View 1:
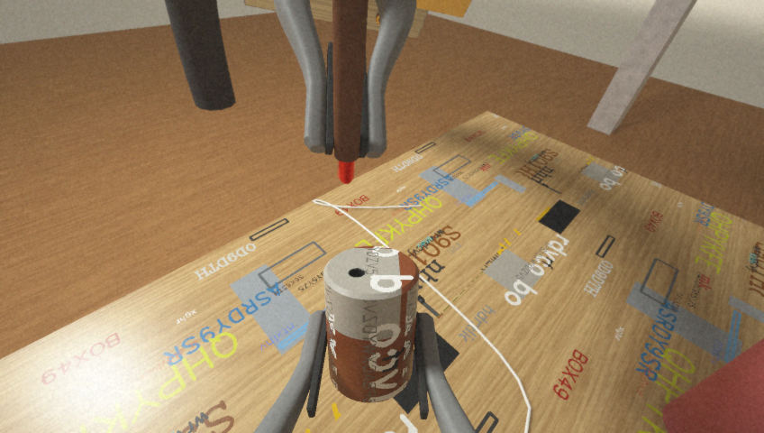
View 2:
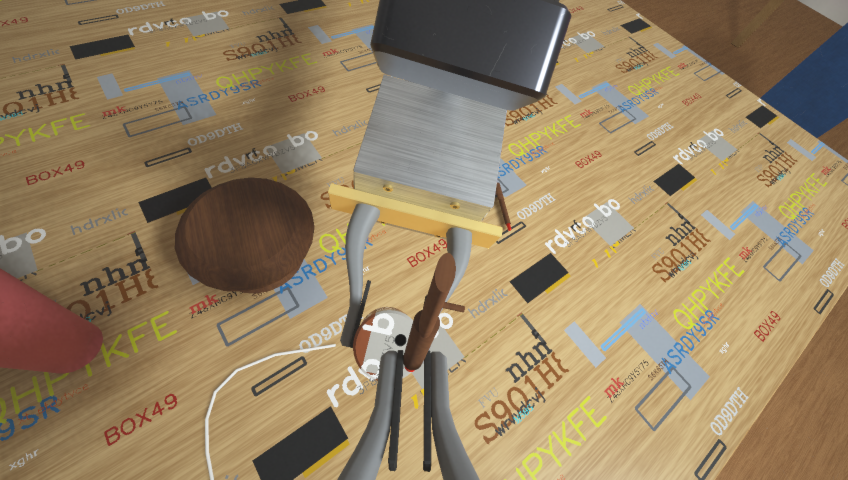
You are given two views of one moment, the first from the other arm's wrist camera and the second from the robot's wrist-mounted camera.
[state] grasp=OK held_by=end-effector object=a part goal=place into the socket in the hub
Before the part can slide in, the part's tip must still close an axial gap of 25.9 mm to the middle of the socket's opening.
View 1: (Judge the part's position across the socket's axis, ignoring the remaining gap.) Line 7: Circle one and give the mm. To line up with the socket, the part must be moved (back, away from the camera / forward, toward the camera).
Forward, toward the camera, 5.1 mm
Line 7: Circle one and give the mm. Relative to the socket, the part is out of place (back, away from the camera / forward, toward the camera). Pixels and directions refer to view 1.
Back, away from the camera, 5.1 mm
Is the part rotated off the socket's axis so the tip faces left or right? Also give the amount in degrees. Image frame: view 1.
left, 2 degrees
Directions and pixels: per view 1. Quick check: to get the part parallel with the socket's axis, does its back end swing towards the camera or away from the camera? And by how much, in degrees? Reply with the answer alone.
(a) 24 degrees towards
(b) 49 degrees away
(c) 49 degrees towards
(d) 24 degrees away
d
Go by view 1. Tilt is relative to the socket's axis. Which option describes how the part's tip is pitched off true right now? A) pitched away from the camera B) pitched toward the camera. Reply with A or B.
A
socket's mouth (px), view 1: (356, 272)
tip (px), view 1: (346, 180)
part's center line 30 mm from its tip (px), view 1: (348, 67)
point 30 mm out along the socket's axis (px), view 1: (355, 170)
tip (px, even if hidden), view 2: (410, 366)
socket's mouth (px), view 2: (400, 340)
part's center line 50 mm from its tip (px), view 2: (431, 310)
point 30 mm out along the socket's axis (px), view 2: (405, 352)
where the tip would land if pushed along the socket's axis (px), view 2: (404, 353)
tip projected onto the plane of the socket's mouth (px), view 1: (348, 263)
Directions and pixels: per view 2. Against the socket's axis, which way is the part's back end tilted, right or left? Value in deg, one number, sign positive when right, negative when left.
1
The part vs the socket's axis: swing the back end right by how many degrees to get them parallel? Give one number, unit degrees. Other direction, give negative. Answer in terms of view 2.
-1
